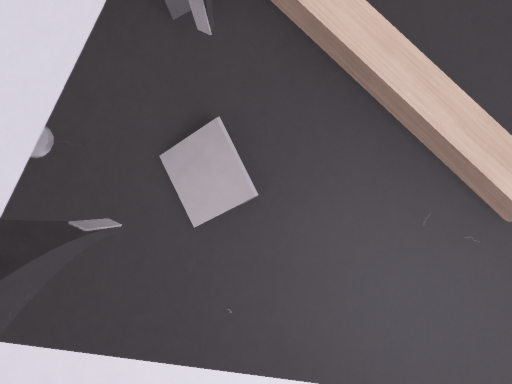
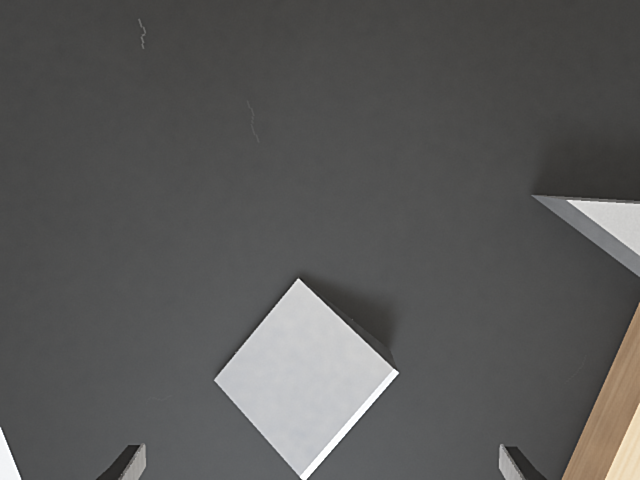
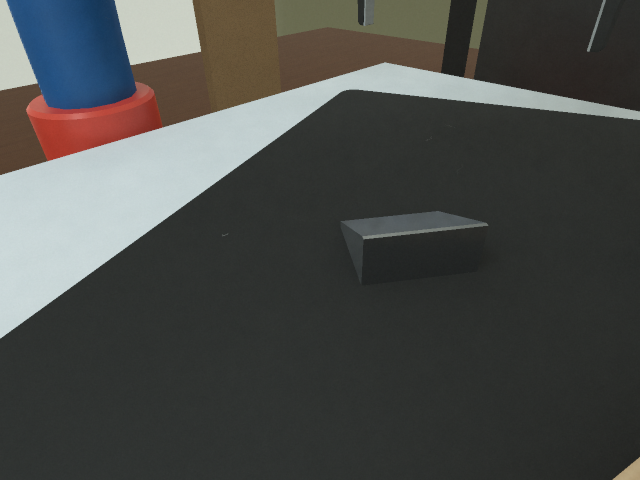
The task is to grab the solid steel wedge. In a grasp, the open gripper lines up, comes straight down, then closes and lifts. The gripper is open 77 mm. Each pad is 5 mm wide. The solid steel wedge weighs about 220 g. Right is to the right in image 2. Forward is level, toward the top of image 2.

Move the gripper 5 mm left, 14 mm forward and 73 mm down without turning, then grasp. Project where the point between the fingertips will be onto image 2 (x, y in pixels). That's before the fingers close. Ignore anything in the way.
[309, 308]

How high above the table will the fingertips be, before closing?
13 mm

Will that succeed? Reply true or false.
false

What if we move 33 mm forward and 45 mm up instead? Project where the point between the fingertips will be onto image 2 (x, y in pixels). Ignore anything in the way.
[321, 389]

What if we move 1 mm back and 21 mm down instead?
[322, 418]

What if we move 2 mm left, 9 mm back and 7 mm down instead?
[314, 475]
